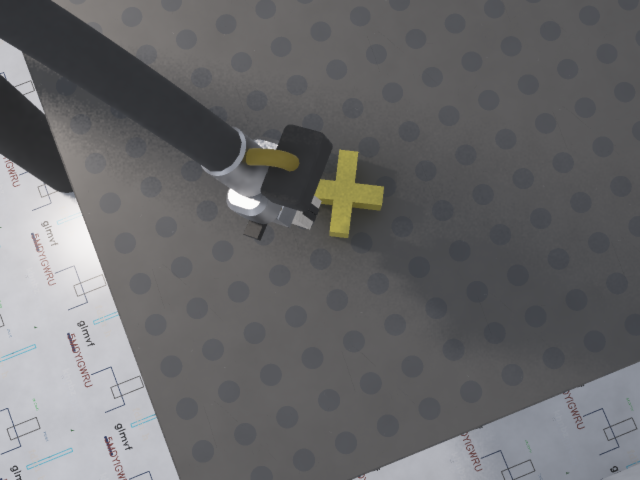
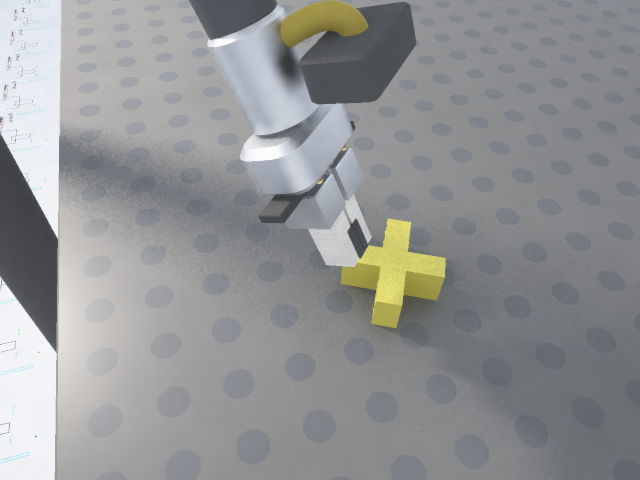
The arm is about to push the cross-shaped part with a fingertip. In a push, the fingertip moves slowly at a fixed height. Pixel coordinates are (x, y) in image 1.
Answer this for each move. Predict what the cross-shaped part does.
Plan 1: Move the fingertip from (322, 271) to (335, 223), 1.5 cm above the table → It slides along with almost no turn.
